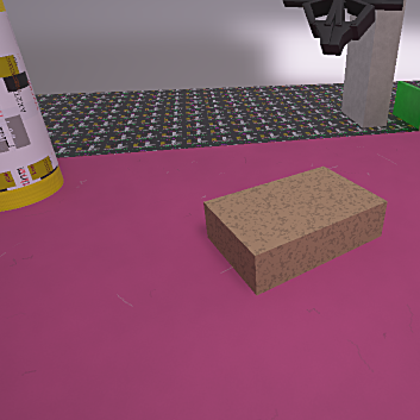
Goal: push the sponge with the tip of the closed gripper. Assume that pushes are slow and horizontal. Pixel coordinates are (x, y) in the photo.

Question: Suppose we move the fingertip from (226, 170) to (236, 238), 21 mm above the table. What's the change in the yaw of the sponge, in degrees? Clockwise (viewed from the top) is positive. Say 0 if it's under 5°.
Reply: -41
